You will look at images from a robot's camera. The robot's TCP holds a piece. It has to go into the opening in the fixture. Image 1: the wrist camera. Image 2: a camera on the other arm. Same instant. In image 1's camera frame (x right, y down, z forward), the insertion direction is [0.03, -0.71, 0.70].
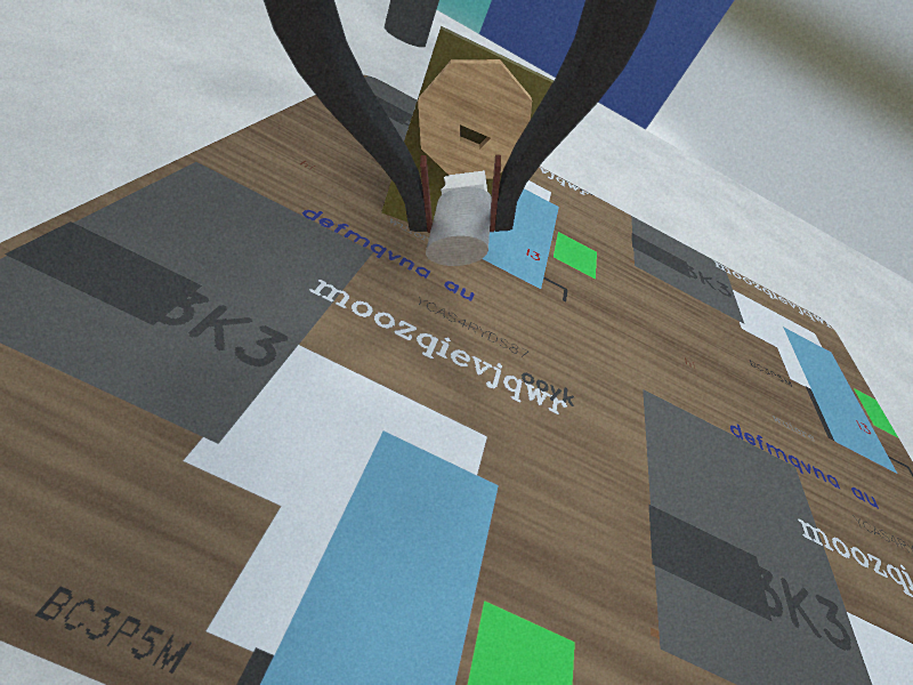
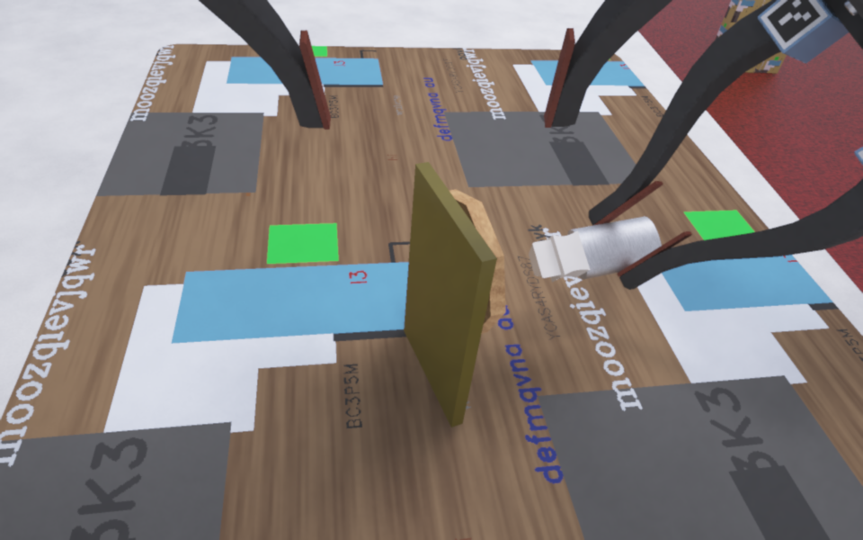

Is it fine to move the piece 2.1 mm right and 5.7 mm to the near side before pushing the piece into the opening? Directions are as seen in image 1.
No. Tilt the piece's rear end 3° right, pivoting on its tip. Roll it 31° clockwise, as seen from its rear end. Then make that move, and slide it straight in.
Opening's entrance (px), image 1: [472, 138]
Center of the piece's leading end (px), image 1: [467, 179]
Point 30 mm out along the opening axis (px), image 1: [472, 164]
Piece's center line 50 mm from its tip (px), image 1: [459, 236]
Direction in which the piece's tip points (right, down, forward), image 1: [0.09, -0.69, 0.72]
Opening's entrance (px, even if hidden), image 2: [468, 269]
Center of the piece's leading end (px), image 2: [534, 262]
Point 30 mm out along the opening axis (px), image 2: [531, 254]
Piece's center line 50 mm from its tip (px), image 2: [631, 244]
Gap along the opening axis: 33.3 mm
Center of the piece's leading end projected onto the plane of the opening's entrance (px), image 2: [466, 279]
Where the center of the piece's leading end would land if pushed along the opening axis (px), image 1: [468, 149]

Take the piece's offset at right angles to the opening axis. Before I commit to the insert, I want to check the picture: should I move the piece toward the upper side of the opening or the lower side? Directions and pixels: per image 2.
Move it toward the upper side in the picture.

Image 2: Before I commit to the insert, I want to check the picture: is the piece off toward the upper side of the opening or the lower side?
It's off toward the lower side in the picture.
